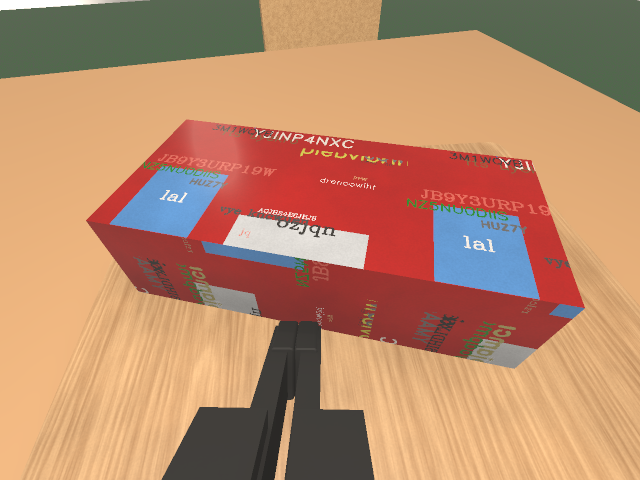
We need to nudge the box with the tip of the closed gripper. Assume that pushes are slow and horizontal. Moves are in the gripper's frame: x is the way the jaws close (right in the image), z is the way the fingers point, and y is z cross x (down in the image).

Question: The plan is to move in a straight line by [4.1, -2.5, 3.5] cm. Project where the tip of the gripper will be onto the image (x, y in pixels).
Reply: [382, 265]

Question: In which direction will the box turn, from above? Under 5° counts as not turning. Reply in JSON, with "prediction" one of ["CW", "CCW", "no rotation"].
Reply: {"prediction": "CCW"}
